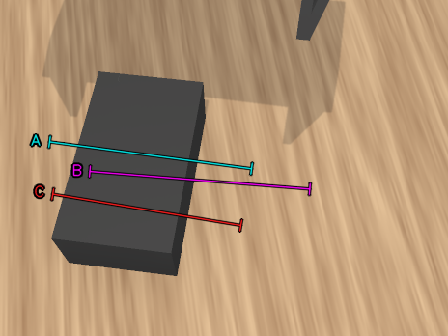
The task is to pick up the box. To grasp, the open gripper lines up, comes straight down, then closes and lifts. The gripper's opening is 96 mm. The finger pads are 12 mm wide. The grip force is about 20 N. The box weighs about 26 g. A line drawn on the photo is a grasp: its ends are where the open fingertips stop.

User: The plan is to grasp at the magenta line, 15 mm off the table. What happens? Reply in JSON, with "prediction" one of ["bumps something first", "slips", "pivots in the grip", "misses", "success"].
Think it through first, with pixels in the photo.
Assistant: Open fingertips: (89, 171) and (309, 189)
Way in: a finger hits the box at (78, 145).
Answer: {"prediction": "bumps something first"}
